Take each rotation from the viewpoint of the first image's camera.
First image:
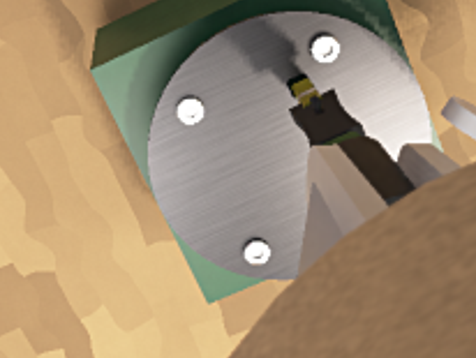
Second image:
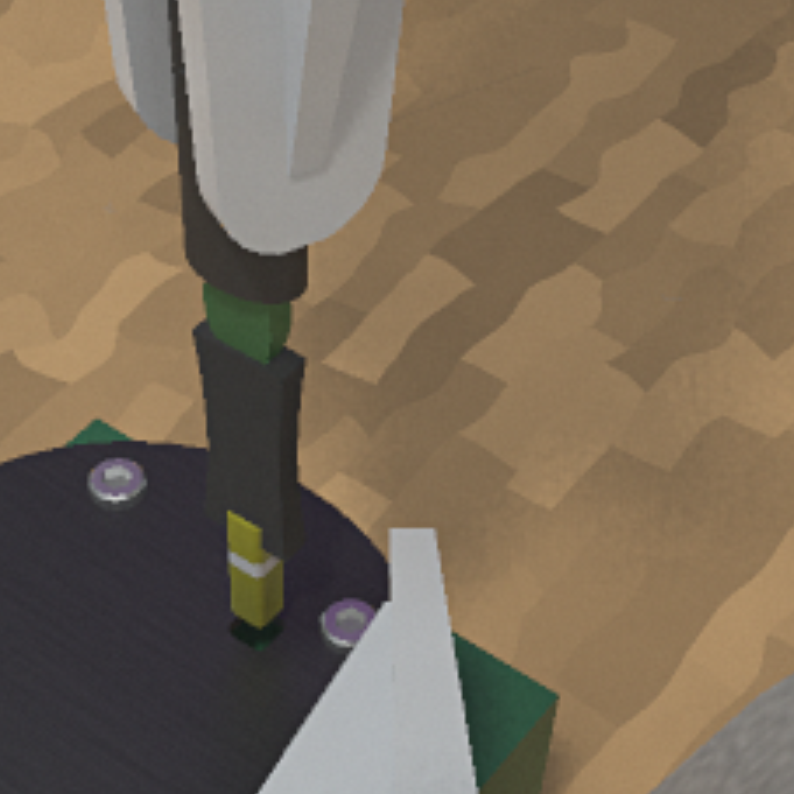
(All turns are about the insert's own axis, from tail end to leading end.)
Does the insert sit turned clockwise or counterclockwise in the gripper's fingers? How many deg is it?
counterclockwise, 25 deg
